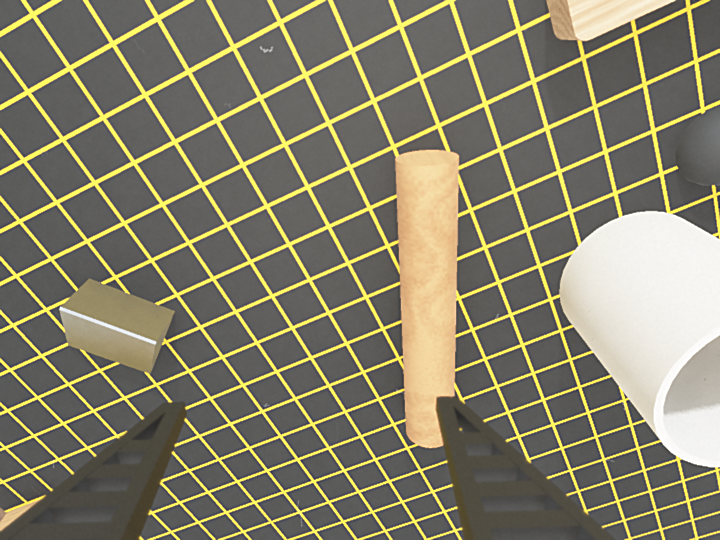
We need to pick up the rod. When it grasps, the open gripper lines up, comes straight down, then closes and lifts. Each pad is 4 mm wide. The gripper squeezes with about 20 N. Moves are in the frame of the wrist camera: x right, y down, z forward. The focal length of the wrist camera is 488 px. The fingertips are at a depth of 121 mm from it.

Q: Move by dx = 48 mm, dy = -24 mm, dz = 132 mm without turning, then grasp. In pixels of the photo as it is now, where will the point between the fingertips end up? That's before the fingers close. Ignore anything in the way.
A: (429, 288)

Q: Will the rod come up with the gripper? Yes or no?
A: No

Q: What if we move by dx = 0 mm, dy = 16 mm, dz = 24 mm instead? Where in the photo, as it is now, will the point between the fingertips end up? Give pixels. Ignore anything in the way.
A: (319, 436)

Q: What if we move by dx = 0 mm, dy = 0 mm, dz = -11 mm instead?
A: (306, 419)

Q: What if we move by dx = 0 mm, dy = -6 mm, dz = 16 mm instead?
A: (317, 369)

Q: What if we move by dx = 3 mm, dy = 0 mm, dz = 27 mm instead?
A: (329, 380)

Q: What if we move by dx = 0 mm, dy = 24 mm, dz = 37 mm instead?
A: (322, 447)

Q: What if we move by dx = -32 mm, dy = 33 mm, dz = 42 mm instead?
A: (230, 468)
